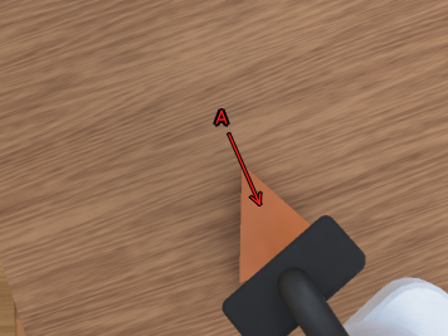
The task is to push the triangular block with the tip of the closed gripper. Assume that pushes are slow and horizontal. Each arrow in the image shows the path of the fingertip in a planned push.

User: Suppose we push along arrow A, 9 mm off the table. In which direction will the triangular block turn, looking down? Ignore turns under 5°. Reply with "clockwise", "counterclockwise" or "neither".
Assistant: neither

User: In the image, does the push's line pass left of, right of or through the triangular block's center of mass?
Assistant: Through it

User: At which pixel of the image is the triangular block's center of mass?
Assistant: (270, 229)

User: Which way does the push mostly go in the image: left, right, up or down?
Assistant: down
